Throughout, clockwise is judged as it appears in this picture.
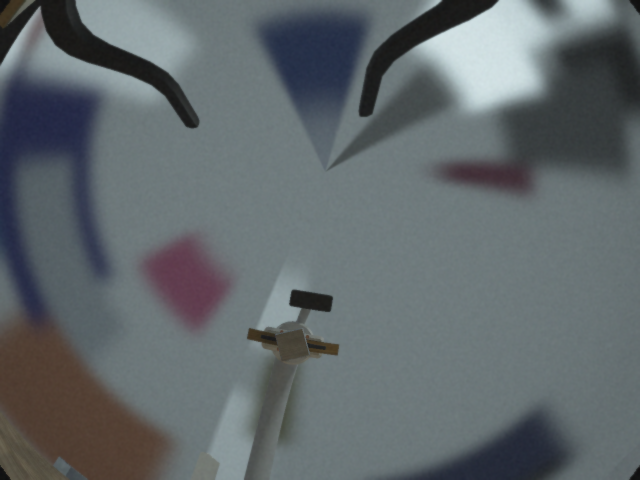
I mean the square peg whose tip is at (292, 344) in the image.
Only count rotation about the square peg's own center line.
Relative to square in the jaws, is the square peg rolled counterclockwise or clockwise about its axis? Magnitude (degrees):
Counterclockwise, 24 deg
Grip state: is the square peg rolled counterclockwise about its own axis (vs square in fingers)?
Yes
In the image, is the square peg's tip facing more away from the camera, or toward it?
Toward
